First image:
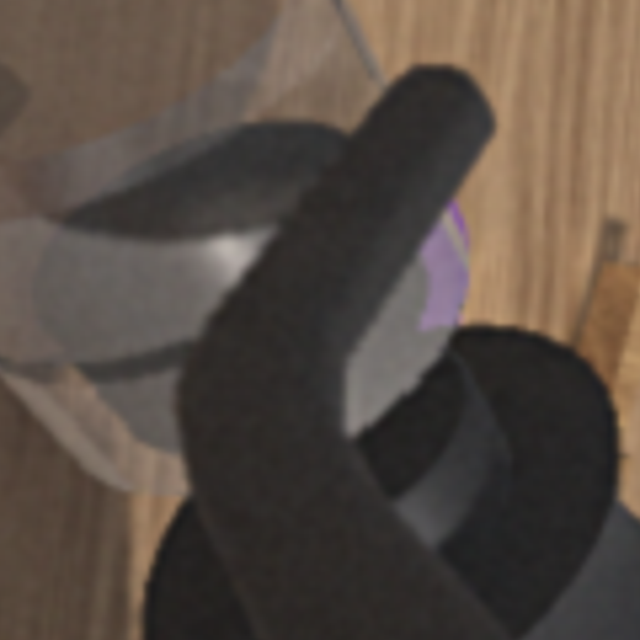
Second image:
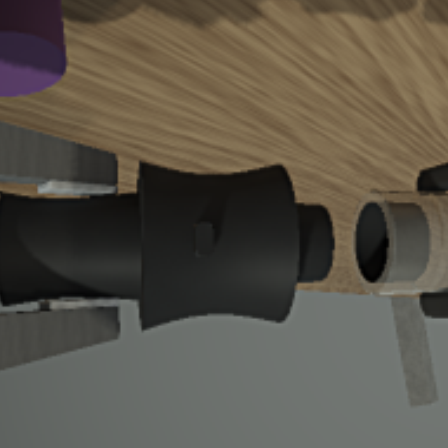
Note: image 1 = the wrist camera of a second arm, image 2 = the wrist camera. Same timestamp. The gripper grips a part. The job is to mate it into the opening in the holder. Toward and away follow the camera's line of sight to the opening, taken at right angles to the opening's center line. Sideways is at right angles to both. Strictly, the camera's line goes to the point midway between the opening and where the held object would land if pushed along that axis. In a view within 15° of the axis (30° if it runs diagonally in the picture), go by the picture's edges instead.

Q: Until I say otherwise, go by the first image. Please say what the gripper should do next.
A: It's lined up and straight, so slide it straight in.
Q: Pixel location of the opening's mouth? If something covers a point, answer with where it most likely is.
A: (278, 329)
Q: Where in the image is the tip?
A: (344, 430)
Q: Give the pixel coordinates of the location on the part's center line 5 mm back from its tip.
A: (372, 471)
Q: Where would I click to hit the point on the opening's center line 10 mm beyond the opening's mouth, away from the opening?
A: (340, 423)
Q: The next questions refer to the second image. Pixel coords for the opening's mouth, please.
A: (370, 242)
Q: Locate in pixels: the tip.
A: (321, 242)
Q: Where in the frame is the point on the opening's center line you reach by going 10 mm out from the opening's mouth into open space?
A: (325, 242)
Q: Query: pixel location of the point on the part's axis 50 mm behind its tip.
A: (63, 248)
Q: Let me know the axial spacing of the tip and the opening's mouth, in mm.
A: 11 mm
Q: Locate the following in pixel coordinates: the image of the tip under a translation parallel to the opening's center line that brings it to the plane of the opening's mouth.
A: (370, 242)
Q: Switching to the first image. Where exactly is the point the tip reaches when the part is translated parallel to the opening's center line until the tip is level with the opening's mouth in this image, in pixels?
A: (278, 329)
